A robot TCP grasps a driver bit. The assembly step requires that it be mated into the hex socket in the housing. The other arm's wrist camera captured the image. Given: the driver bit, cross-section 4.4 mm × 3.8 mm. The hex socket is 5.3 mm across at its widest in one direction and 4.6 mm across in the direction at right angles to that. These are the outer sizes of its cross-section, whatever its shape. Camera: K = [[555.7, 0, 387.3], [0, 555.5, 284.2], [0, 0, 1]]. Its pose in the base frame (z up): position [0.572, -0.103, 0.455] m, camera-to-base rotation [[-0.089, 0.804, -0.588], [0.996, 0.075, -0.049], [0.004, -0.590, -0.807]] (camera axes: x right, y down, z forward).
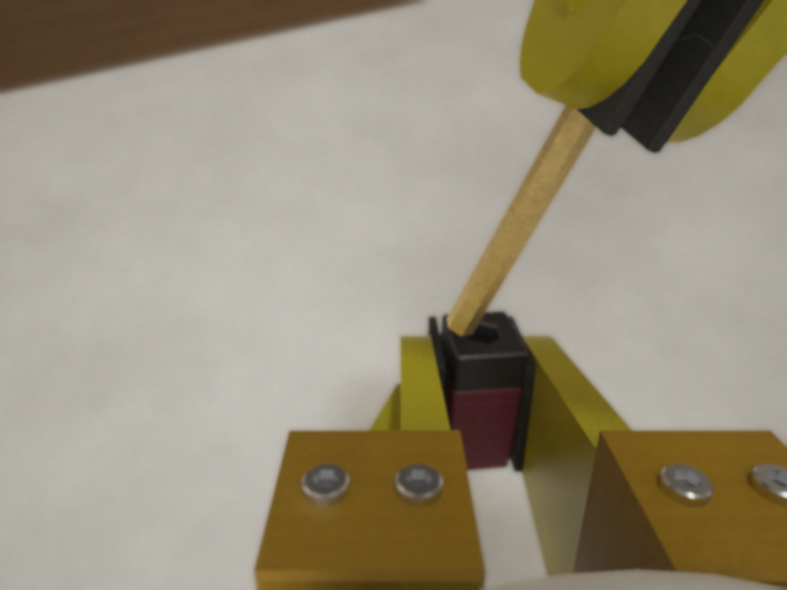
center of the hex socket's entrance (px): (483, 331)
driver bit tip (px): (458, 327)
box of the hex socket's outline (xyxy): [466, 322, 500, 341]
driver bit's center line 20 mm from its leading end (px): (524, 213)
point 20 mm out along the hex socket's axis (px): (498, 207)
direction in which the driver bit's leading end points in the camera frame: [-0.36, 0.77, 0.53]
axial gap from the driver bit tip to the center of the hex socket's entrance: 1.6 mm
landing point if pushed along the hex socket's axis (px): (457, 336)
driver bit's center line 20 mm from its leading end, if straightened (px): (470, 199)
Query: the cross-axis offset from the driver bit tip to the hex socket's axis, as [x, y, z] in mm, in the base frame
[-1.5, 3.9, -0.6]
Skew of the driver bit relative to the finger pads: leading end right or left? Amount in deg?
0°
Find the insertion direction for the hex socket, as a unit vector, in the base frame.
[0.40, 0.03, -0.92]
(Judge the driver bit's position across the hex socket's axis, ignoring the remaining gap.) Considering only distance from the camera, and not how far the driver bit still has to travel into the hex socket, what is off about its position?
It is too close to the camera
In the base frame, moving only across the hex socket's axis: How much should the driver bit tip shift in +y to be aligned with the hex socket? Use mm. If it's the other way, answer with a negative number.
3.9
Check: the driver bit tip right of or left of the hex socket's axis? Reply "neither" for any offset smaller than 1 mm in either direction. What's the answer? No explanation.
left
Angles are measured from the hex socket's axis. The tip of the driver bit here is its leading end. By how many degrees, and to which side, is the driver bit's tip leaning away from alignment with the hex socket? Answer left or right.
20 degrees, left
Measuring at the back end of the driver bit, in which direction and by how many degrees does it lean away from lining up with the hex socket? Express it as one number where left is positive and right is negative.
-20°
